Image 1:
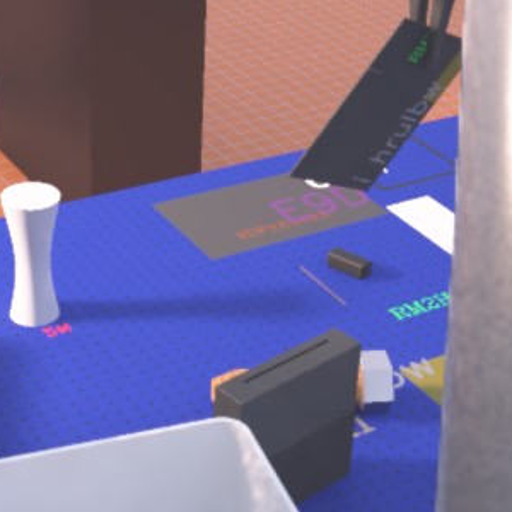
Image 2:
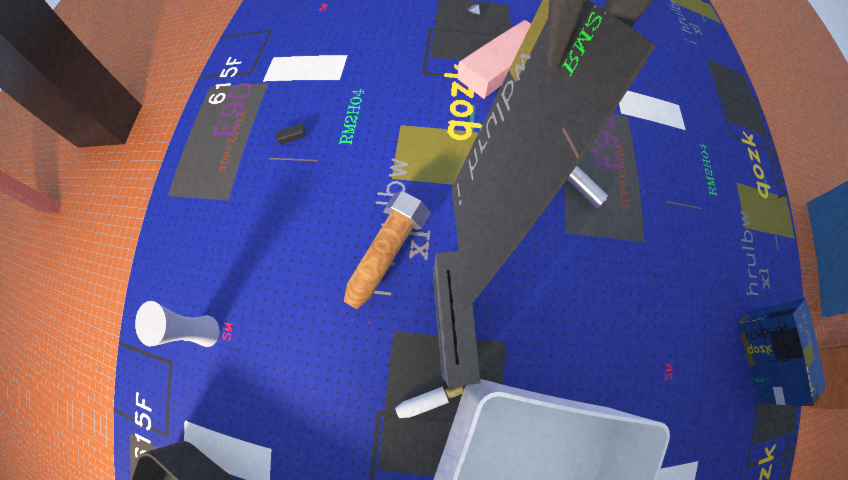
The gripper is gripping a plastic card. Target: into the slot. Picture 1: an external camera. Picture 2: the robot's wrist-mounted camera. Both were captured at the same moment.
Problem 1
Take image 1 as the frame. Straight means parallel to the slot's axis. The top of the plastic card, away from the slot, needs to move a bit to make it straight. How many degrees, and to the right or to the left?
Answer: 30° to the left
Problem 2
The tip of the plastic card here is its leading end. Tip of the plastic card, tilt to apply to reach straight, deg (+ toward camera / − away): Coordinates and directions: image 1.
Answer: -2°
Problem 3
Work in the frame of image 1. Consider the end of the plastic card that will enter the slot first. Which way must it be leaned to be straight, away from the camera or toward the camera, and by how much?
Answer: Away from the camera, 2°
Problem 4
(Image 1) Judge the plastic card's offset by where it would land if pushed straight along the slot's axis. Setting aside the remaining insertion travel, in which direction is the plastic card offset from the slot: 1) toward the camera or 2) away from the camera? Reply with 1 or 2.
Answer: 2
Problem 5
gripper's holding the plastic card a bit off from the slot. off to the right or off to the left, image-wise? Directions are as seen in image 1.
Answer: to the right
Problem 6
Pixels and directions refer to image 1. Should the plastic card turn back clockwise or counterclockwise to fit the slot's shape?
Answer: counterclockwise
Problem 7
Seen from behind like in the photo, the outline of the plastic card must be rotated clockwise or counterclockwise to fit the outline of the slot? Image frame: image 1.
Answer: counterclockwise
